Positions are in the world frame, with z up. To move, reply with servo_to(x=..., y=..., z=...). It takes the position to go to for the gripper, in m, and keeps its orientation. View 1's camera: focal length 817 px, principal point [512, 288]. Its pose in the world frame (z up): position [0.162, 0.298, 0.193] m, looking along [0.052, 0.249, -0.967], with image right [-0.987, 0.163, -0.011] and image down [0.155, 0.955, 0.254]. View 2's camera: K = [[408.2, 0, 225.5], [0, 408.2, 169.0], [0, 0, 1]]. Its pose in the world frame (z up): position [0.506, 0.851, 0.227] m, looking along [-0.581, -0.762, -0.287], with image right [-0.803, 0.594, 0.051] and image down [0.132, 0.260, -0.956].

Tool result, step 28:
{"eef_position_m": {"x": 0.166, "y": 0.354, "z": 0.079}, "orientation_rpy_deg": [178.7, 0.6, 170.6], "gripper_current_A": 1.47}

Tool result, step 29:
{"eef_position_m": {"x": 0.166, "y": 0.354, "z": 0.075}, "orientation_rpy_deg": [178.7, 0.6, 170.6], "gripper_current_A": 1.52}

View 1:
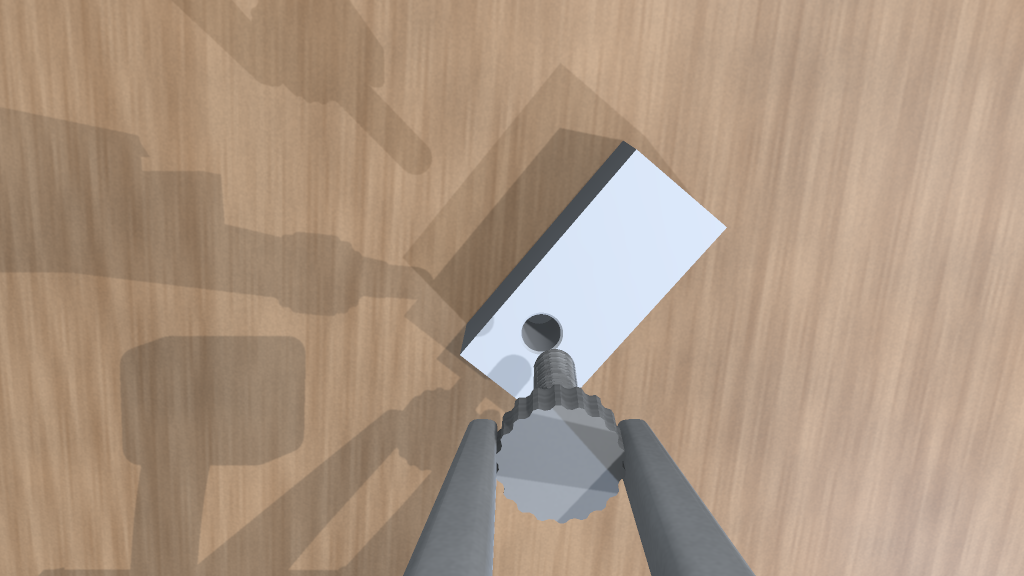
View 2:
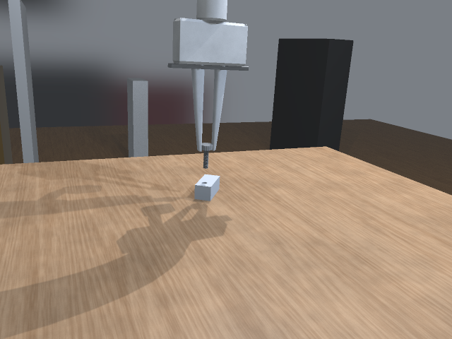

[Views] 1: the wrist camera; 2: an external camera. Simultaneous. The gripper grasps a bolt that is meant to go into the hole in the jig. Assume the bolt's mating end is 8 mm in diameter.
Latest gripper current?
1.52 A
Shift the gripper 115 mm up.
servo_to(x=0.166, y=0.354, z=0.190)
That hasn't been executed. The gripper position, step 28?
{"x": 0.166, "y": 0.354, "z": 0.079}
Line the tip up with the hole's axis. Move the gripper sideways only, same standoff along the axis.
servo_to(x=0.168, y=0.355, z=0.075)
